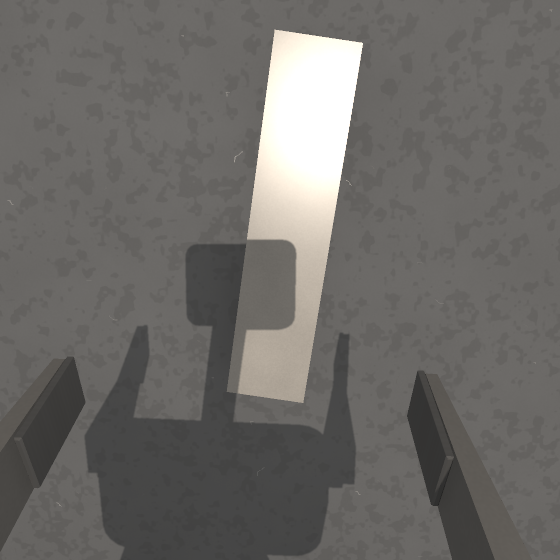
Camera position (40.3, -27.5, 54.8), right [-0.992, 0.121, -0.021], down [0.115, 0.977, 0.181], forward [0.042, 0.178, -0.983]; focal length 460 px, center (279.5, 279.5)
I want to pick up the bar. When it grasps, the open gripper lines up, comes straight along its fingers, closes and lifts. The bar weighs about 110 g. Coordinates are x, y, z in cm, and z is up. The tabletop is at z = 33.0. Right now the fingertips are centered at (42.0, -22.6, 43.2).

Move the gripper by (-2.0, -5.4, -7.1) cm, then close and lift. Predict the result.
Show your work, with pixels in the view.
Open fingertips: (181, 177) and (405, 185)
Their height above the table: 3.1 cm
Way in: clear.
Between the pads: nothing. They close 0.6 cm short of it.
Answer: The fingers miss it, and close on air.

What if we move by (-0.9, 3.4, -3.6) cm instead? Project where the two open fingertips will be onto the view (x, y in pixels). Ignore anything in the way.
(169, 427) and (418, 437)

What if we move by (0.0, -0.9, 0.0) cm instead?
(74, 348) and (409, 362)

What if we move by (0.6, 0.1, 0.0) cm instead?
(60, 384) and (390, 398)

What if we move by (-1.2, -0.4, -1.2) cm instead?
(137, 347) and (442, 359)

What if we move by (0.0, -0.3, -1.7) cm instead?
(102, 348) and (396, 359)
